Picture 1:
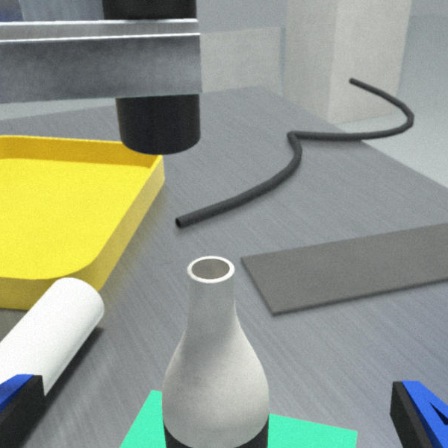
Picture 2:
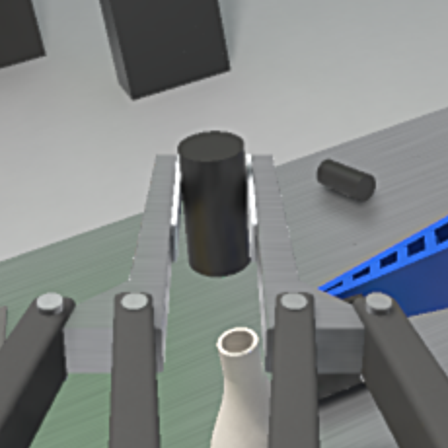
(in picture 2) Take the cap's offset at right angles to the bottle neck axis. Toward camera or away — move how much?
8.9 mm away from the camera.
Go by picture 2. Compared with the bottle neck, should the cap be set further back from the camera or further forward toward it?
Further back
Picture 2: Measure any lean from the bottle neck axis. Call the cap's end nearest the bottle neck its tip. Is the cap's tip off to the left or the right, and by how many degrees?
The left, 6°
